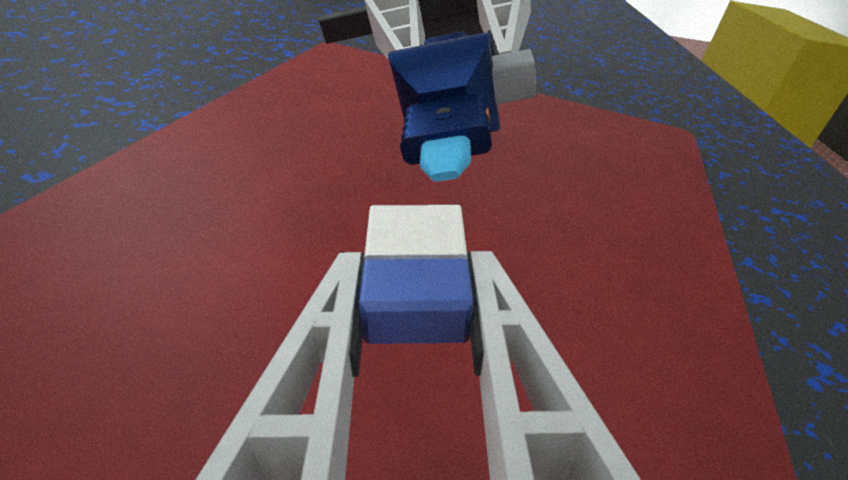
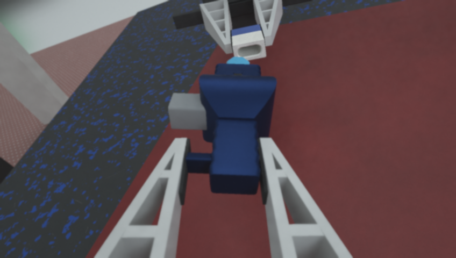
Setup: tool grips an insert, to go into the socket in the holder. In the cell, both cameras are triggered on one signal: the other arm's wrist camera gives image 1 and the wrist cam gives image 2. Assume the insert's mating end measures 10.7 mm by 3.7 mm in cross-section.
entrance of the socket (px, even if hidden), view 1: (415, 226)
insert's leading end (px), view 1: (445, 176)
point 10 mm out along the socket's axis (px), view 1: (415, 194)
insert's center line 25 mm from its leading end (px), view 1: (446, 119)
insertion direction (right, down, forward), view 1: [0.02, 0.64, -0.76]
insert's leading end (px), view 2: (238, 58)
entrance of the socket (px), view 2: (249, 51)
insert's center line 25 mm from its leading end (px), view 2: (237, 86)
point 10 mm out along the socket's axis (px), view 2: (251, 59)
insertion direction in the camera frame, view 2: [-0.01, -0.64, 0.77]
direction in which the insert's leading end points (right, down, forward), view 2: [0.04, -0.65, 0.76]
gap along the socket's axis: 12.2 mm
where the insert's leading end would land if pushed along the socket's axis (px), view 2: (237, 48)
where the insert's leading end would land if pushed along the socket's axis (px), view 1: (448, 213)
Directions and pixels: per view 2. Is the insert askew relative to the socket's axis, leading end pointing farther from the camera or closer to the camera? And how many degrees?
0 degrees
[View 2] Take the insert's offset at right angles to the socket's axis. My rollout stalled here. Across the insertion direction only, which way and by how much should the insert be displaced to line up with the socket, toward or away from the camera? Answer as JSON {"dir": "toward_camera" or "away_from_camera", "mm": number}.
{"dir": "away_from_camera", "mm": 2.7}
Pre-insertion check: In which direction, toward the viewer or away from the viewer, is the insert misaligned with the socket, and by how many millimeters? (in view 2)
Toward the viewer, 2.7 mm
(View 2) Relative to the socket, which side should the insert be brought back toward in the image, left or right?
Right
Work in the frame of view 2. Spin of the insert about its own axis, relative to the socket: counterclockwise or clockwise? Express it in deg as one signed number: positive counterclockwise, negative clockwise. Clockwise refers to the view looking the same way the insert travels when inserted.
-12
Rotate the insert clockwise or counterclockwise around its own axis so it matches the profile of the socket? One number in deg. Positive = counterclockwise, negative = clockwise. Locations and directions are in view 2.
12
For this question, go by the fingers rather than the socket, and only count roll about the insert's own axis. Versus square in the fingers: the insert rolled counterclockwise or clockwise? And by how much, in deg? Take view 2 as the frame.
0 degrees
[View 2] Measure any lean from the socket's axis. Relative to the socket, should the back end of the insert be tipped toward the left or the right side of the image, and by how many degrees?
Toward the right side, 3 degrees
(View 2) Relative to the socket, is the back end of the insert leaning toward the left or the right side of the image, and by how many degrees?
Toward the left side, 3 degrees
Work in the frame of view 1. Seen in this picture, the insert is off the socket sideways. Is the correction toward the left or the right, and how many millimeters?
Toward the left, 6.1 mm
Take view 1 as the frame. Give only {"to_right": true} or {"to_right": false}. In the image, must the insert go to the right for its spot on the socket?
{"to_right": false}
